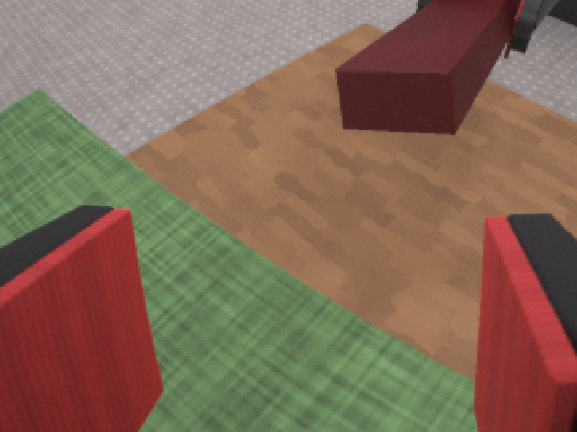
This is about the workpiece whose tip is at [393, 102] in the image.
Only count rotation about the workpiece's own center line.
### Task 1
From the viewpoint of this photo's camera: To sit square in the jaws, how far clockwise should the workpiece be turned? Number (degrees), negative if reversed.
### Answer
19
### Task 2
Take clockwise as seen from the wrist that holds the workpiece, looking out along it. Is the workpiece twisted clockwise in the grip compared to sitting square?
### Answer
Yes
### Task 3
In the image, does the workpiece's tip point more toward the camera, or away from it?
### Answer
Toward
